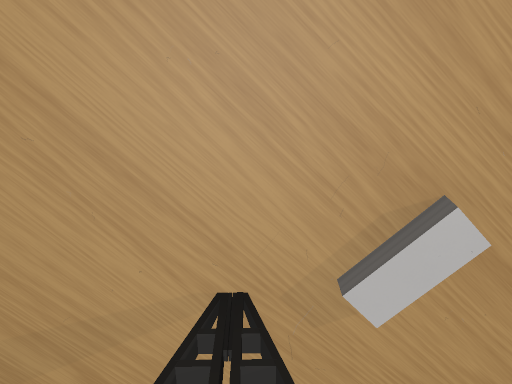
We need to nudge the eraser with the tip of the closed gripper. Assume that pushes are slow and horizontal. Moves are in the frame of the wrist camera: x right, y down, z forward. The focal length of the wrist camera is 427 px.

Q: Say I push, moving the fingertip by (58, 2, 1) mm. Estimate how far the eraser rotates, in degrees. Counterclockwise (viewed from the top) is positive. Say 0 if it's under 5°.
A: 18
